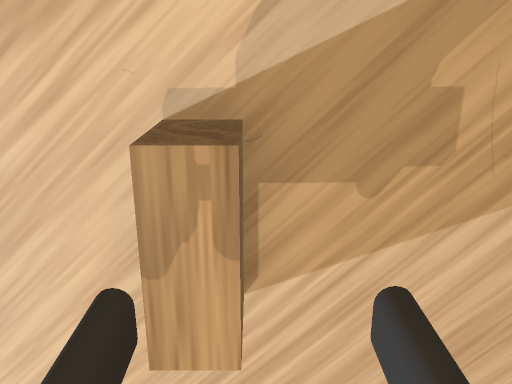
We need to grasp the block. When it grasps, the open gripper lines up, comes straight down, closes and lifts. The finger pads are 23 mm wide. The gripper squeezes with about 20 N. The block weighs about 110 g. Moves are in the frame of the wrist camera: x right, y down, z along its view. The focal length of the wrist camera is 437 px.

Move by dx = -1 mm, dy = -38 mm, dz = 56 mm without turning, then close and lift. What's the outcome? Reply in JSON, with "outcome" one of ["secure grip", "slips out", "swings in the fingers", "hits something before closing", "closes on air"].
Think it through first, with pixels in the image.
Open fingertips: [169, 191] and [332, 190]
Their height above the table: 23 mm
Way in: a finger hits the block at [133, 195].
Answer: {"outcome": "hits something before closing"}

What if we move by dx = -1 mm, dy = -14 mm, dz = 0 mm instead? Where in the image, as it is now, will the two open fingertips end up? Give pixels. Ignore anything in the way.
[134, 272] and [366, 270]

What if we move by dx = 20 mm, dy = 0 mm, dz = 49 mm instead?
[219, 283] and [388, 282]

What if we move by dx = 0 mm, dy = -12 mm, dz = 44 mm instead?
[167, 257] and [341, 255]

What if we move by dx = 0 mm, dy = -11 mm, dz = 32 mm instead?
[160, 263] and [348, 262]

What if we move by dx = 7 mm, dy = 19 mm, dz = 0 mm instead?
[160, 380] and [393, 378]

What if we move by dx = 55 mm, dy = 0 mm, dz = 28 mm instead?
[308, 296] and [500, 294]

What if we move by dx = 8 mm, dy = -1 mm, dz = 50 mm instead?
[189, 281] and [358, 279]
